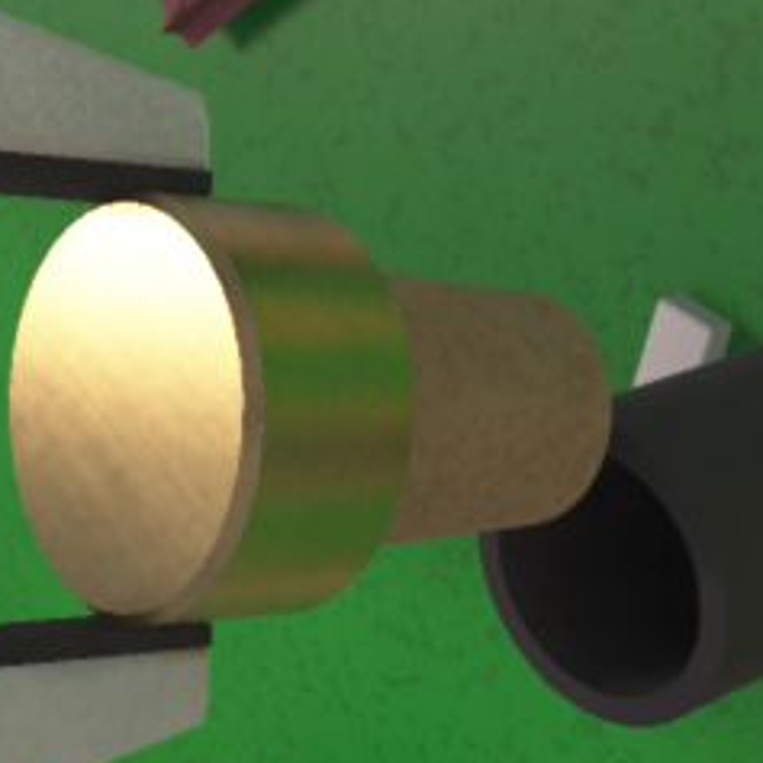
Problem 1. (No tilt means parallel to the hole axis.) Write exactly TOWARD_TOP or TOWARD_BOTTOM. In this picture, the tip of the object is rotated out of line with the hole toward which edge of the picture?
TOWARD_BOTTOM

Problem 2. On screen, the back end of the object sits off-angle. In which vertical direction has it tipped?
Up

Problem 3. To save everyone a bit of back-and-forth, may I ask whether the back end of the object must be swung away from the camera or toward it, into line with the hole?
Away

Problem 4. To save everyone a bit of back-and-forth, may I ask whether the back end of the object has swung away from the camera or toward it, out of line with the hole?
Toward

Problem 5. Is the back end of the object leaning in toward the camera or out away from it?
toward

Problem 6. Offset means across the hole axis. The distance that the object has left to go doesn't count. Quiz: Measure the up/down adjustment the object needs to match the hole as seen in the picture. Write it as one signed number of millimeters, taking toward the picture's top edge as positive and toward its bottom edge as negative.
-15.6 mm

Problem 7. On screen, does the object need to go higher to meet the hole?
No

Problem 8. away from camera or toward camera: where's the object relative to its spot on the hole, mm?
toward camera, 5.6 mm

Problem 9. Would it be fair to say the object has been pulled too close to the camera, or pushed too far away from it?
pulled
